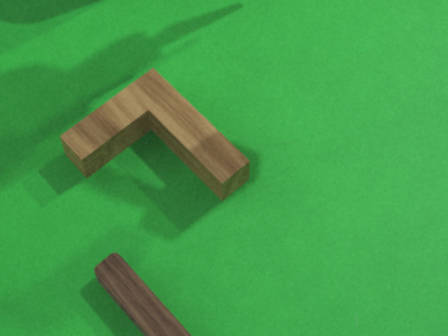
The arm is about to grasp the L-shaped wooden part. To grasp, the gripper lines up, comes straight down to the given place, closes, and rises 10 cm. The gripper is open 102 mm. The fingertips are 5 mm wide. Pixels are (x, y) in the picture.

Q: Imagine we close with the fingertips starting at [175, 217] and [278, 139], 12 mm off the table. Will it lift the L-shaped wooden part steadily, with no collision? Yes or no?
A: Yes
